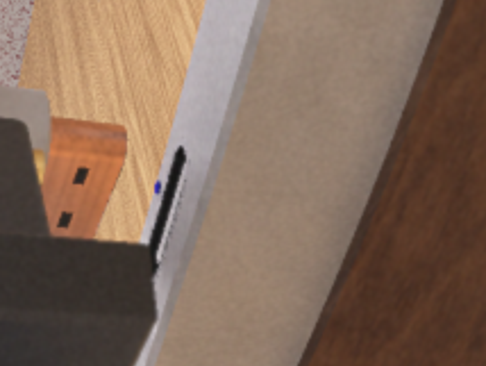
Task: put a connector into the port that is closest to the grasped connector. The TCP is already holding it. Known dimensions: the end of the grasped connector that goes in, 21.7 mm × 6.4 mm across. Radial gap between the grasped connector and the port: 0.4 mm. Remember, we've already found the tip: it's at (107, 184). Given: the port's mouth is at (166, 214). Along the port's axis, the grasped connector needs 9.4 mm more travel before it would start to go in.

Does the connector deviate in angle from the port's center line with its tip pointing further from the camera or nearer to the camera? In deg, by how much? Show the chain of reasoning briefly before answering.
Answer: If it were straight, the connector would be seen about 77° from end-on
It's seen about 76° from end-on
Its back end leans 77 - 76 = 1° nearer to the camera, so its tip points further from the camera
Final answer: 1° further
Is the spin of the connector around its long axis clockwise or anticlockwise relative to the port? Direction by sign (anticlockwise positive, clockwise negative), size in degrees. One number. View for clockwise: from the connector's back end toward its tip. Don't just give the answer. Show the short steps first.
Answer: Across its tip, its midline runs from (105, 167) to (109, 202)
Matched to the port, that would run from (104, 171) to (110, 198)
So it's rolled about 13° clockwise
Final answer: -13
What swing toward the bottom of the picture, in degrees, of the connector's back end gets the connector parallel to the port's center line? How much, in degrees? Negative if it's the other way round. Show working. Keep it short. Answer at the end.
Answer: Tip at (107, 184)
10 mm back along its center line: (38, 177)
If it were straight, that would be at (37, 178)
The difference has a component of 1.5 px toward the top of the picture
At about 7.2 px/mm, that's 1.5 / 7.2 = 0.2 mm
Its back end leans asin(0.2 / 10) = 1° that way, so its tip points toward the bottom of the picture
Final answer: 1
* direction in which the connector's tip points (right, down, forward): [0.99, 0.12, 0.11]
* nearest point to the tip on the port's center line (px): (102, 208)
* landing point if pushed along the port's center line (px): (171, 190)
